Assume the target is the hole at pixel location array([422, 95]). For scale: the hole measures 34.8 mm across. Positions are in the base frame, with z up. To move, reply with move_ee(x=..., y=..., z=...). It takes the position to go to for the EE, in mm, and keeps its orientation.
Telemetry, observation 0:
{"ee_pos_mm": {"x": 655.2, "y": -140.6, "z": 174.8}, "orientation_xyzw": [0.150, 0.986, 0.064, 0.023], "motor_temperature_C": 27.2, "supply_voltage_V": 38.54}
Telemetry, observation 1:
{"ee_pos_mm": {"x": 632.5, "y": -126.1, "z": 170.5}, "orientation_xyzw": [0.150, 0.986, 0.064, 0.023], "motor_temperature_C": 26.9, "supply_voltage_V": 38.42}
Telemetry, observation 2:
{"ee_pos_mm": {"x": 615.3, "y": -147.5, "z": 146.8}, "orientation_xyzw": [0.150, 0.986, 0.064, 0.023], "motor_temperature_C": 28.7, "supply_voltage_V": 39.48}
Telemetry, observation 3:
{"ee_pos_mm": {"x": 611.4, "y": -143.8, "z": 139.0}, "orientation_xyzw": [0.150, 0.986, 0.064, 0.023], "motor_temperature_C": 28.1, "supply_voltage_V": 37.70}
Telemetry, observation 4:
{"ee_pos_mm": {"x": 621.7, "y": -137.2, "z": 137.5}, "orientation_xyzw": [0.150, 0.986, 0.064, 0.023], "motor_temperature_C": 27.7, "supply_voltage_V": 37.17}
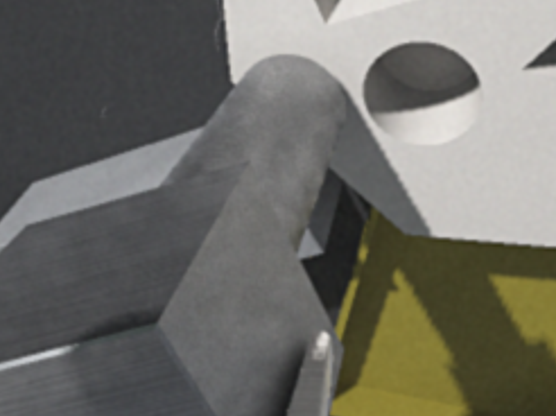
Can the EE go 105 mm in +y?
move_ee(x=621.7, y=-32.2, z=137.5)
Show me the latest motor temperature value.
27.7 C
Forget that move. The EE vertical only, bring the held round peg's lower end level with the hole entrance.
move_ee(x=621.7, y=-137.2, z=133.9)
